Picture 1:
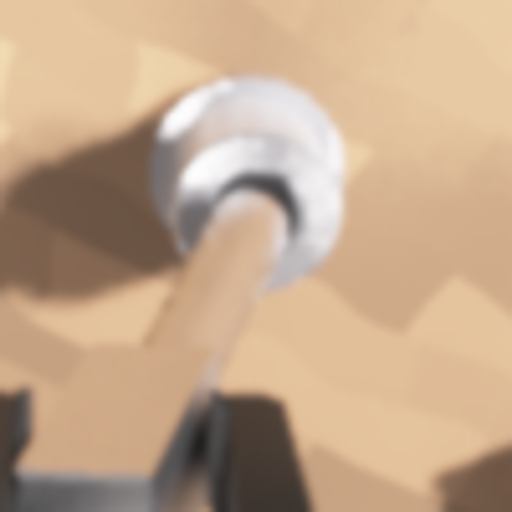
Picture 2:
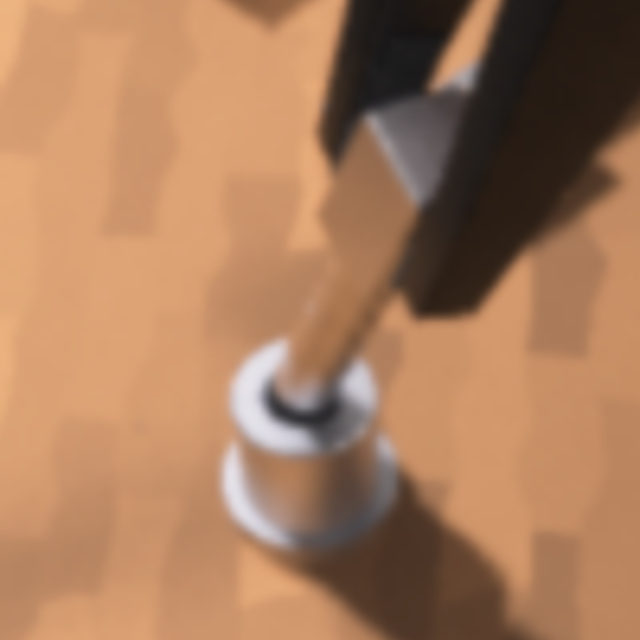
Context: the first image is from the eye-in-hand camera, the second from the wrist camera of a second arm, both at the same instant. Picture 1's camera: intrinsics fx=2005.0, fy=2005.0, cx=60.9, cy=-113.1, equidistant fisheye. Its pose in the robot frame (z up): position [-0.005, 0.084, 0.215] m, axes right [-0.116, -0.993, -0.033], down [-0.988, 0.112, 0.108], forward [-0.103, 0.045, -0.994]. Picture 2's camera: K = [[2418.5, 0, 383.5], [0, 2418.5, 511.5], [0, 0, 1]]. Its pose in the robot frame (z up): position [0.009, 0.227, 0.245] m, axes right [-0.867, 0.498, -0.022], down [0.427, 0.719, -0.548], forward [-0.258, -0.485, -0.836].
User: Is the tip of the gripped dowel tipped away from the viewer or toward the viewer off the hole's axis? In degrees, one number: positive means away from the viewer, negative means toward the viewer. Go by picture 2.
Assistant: +12
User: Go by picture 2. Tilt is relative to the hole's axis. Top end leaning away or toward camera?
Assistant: toward
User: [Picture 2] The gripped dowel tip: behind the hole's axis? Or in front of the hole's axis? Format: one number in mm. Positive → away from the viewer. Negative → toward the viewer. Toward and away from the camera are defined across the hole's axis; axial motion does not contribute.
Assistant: -0.7
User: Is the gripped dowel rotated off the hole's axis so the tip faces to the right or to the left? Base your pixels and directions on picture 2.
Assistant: Left
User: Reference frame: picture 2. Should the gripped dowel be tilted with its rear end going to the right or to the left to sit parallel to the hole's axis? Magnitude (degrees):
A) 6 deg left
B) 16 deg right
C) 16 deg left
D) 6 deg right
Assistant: C
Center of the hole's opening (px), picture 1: (256, 214)
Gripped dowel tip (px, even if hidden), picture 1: (251, 223)
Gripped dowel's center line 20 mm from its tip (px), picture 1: (201, 321)
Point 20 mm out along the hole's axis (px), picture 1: (270, 273)
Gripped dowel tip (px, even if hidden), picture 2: (305, 382)
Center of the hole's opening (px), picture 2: (303, 394)
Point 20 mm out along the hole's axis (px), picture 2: (294, 285)
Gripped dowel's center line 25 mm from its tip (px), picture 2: (361, 282)
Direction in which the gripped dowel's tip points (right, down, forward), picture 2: [-0.27, 0.37, 0.89]
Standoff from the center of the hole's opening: 3.2 mm
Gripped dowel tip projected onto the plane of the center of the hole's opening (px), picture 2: (306, 399)
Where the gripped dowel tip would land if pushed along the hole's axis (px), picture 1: (249, 215)
